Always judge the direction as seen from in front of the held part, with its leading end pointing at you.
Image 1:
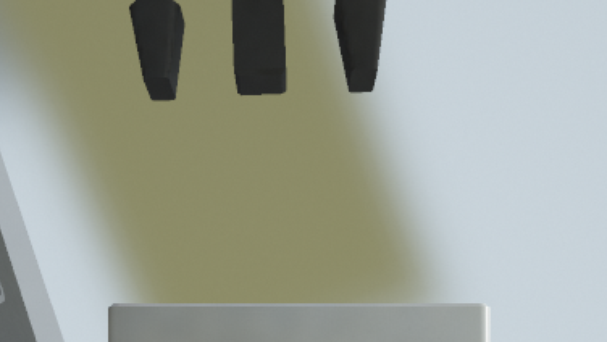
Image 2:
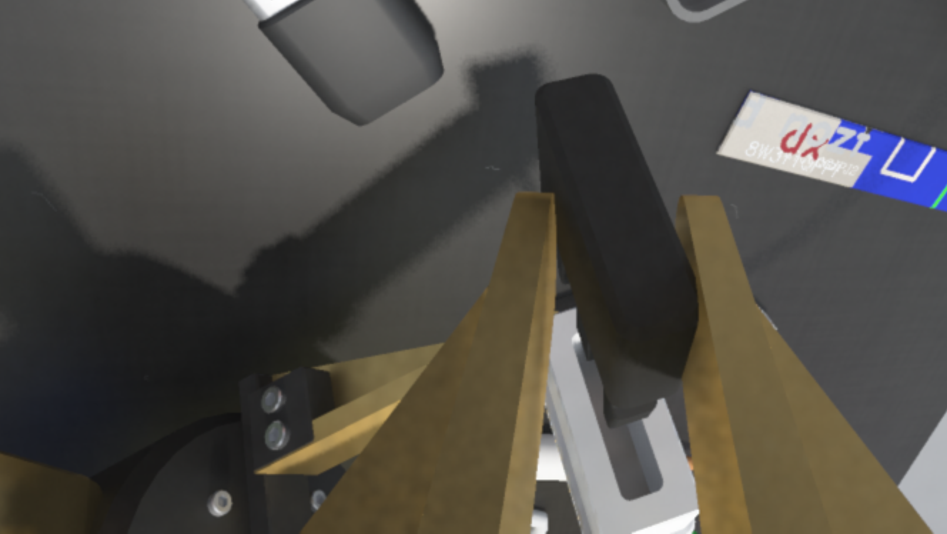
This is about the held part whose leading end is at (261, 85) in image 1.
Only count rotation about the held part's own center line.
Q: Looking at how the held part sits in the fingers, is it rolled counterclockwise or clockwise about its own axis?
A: clockwise
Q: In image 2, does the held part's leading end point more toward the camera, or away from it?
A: away
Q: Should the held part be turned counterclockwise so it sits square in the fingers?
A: yes
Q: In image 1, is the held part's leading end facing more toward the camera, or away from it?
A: toward
